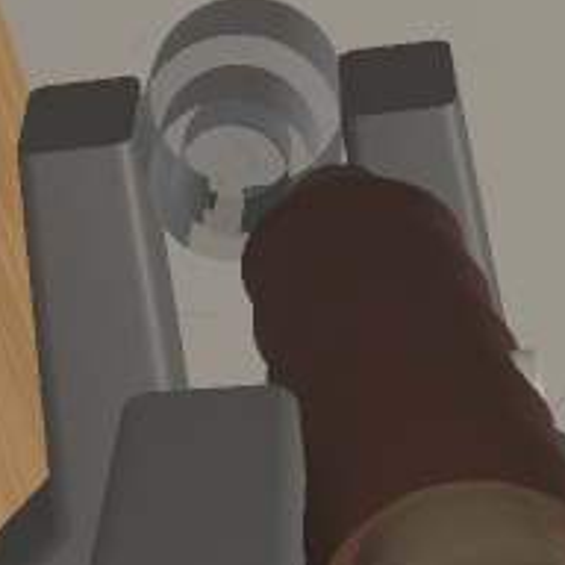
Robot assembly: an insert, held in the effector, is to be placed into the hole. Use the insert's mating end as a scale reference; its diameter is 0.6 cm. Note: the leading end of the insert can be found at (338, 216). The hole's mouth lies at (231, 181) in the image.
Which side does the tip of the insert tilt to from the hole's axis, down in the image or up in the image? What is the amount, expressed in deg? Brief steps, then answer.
Tip at (338, 216)
30 mm back along its center line: (399, 393)
If it were straight, that would be at (332, 394)
The difference has a component of 0.5 px down in the image
At about 21.82 px/mm, that's 0.5 / 21.82 = 0.0 mm
Its tail end leans asin(0.0 / 30) = 0° that way
=> 0°
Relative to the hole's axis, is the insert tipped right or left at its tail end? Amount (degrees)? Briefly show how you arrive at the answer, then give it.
Tip at (338, 216)
30 mm back along its center line: (399, 393)
If it were straight, that would be at (332, 394)
The difference has a component of 67.0 px right
At about 22.97 px/mm, that's 67.0 / 22.97 = 2.9 mm
Its tail end leans asin(2.9 / 30) = 6° that way, so its tip points left
=> Right, 6°
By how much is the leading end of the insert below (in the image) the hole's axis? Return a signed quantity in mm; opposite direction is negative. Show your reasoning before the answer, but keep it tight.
Tip at (338, 216), hole at (231, 181)
Gap along the axis ≈ 7.3 mm
Pushed straight in, it lands at (339, 182)
Its miss has a component of 1.0 px down in the image
Scale that way ≈ 17.47 px/mm
Offset = 1.0 / 17.47 = 0.1 mm
=> +0.1
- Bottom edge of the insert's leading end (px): (338, 270)
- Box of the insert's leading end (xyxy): [282, 161, 394, 270]
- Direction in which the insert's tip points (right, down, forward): [-0.11, -0.27, 0.96]
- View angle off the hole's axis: 15°
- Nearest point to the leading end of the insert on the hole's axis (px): (225, 215)
